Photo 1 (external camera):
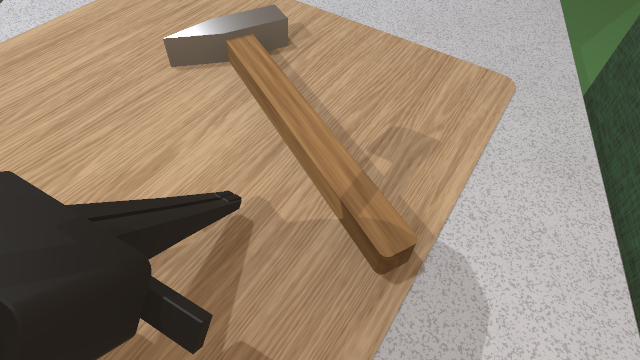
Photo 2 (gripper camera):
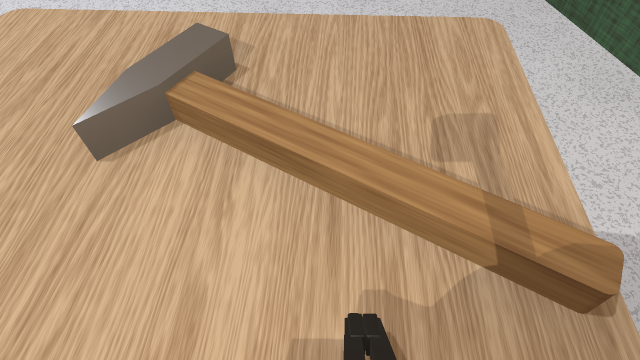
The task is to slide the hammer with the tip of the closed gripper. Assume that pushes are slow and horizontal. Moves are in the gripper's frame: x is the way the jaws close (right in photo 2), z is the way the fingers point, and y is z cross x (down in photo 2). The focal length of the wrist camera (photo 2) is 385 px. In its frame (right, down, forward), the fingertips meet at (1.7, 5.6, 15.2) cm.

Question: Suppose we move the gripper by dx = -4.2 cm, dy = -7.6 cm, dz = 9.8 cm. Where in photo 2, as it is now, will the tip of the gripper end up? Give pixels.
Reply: (278, 111)

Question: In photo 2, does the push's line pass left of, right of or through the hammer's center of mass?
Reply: Right of it

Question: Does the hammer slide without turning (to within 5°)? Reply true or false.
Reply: false

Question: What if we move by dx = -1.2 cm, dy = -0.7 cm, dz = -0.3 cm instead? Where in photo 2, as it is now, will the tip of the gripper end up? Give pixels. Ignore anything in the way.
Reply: (331, 310)

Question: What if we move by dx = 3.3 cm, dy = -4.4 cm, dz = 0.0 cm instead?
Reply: (454, 217)

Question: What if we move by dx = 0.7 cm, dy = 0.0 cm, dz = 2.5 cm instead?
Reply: (371, 289)
